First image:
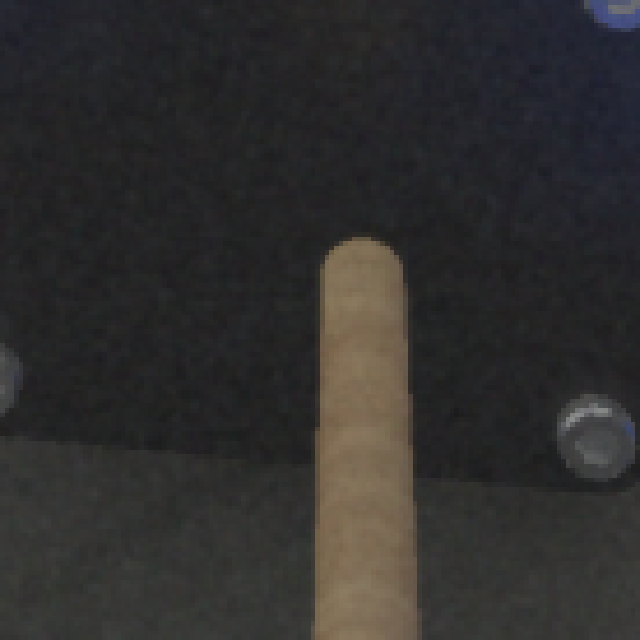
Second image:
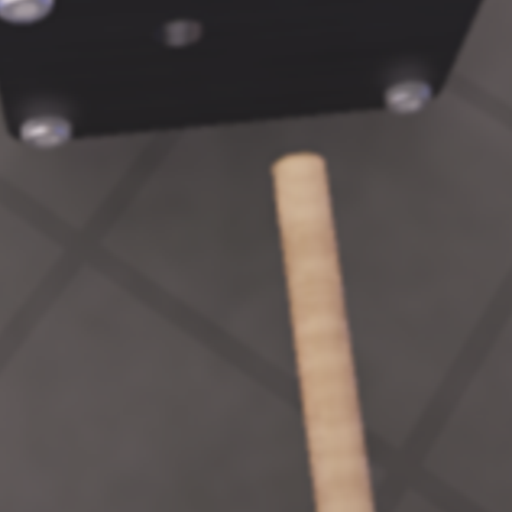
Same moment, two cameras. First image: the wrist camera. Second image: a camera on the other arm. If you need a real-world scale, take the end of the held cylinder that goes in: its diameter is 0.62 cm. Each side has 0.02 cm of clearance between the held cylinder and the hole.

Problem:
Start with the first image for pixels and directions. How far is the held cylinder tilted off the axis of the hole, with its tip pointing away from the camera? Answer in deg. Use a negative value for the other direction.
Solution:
-5
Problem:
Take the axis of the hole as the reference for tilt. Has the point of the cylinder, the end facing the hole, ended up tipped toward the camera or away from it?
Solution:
Toward the camera
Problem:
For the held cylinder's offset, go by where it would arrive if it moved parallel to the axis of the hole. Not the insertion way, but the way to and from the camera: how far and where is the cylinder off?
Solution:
3.2 mm too far from the camera
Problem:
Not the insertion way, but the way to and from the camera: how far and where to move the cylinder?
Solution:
3.2 mm closer to the camera
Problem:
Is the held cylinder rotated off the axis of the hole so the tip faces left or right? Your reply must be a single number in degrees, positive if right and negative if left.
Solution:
1
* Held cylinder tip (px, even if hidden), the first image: (363, 272)
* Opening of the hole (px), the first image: (209, 108)
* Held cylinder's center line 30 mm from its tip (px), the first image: (366, 595)
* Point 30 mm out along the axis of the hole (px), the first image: (183, 313)
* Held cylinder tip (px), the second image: (297, 161)
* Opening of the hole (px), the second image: (179, 33)
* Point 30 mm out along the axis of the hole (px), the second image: (207, 259)
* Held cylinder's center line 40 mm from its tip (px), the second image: (343, 498)
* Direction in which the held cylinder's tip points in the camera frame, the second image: [-0.11, -0.92, 0.36]
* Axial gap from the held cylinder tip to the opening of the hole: 17.6 mm
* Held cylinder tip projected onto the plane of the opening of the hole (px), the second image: (277, 35)
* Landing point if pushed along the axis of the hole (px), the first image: (359, 156)
